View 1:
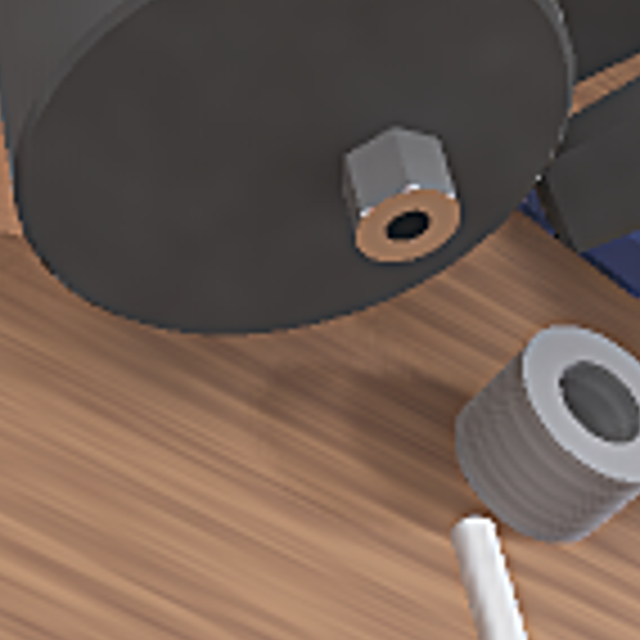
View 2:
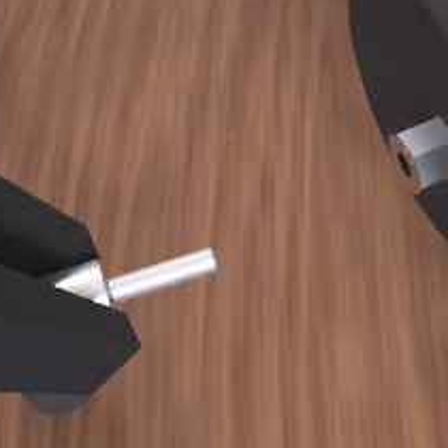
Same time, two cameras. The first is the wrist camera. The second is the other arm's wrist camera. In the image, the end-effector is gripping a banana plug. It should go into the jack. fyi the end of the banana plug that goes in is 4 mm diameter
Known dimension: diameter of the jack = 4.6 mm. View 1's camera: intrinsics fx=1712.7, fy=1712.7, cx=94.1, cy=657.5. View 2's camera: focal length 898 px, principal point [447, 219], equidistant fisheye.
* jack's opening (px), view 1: [407, 226]
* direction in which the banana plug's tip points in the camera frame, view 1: [-0.10, -0.83, 0.55]
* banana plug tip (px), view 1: [470, 525]
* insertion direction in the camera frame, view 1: [-0.14, -0.89, 0.44]
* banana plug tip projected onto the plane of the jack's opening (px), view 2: [404, 173]
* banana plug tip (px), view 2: [216, 258]
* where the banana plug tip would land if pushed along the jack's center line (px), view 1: [390, 243]
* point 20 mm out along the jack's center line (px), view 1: [454, 388]
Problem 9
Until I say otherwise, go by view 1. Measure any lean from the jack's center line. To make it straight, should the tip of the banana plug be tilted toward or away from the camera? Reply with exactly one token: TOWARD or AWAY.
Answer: TOWARD
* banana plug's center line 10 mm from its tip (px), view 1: [495, 613]
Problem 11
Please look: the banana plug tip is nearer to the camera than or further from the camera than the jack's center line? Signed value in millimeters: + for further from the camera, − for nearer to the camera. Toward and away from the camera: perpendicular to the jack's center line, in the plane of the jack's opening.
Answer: 1.9
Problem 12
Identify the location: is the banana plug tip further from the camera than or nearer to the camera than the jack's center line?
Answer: further
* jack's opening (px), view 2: [404, 164]
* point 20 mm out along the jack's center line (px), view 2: [292, 214]
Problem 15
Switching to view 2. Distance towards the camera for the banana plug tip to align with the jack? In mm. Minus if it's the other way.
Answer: 2.5
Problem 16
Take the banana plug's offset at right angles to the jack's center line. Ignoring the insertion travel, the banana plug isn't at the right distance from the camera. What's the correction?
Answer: Bring it closer to the camera.
